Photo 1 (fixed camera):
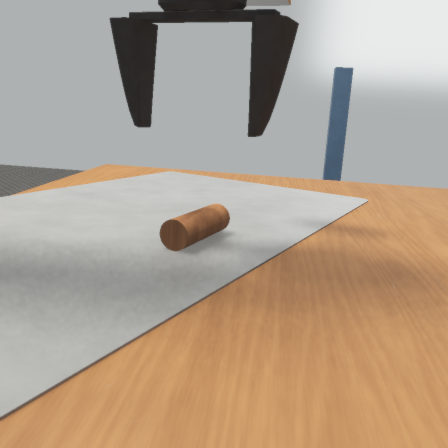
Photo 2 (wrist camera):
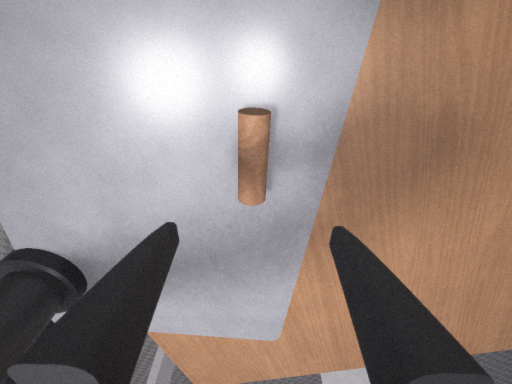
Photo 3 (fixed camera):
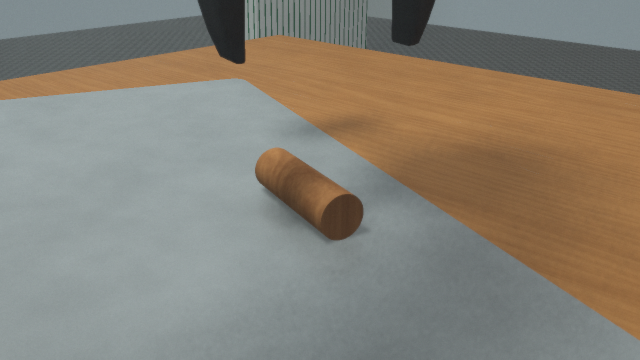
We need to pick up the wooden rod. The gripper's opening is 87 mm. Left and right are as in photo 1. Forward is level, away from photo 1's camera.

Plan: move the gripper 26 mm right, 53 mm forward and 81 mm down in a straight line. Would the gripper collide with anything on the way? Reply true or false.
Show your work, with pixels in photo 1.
Path of the gripper's tip: (196, 131) to (225, 222)
Height above the table: 87 mm to 6 mm
Nothing is in the way.
Answer: false
